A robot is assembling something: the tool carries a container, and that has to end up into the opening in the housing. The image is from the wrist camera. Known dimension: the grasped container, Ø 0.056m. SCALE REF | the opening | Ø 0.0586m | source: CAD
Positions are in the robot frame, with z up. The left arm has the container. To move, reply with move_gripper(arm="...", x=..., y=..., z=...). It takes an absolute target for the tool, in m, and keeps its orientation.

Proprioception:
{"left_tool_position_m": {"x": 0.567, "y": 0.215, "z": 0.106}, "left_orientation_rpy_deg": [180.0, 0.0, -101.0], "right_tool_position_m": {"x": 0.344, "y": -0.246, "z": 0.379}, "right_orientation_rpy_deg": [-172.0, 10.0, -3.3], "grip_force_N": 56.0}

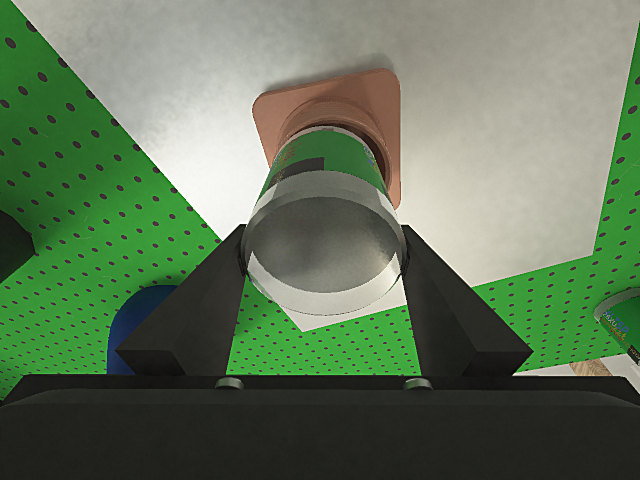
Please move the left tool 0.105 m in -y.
move_gripper(arm="left", x=0.567, y=0.110, z=0.106)
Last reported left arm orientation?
[180.0, 0.0, -101.0]
